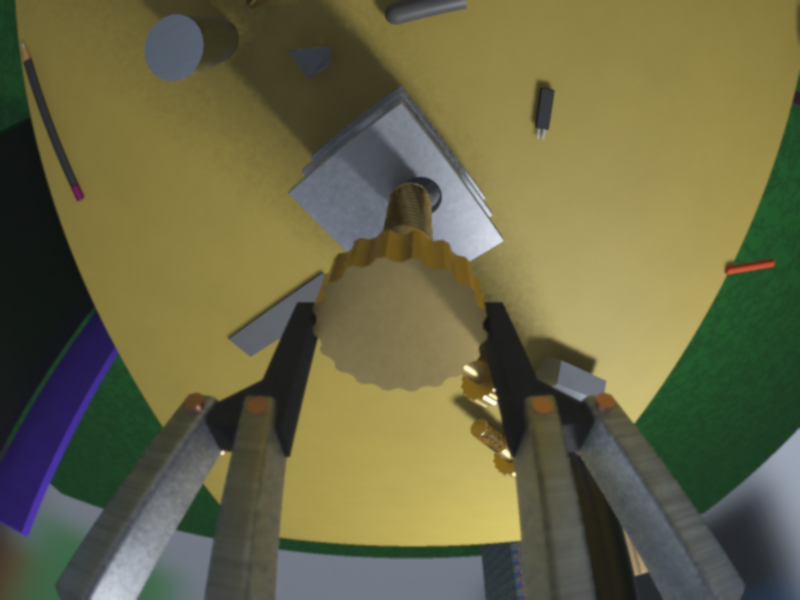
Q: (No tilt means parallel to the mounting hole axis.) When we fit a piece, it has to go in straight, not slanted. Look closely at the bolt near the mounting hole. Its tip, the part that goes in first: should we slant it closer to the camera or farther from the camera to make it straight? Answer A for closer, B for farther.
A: A
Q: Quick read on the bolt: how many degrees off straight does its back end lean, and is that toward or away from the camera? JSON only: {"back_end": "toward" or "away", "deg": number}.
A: {"back_end": "toward", "deg": 2}
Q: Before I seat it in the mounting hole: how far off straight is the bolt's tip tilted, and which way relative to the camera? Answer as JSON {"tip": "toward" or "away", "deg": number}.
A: {"tip": "away", "deg": 2}
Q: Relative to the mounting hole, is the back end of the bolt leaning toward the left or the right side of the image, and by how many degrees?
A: Toward the left side, 3 degrees
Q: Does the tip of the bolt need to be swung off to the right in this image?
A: No.
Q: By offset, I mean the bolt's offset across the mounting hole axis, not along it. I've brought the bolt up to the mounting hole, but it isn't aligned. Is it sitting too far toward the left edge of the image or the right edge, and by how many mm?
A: The left edge, 4.7 mm
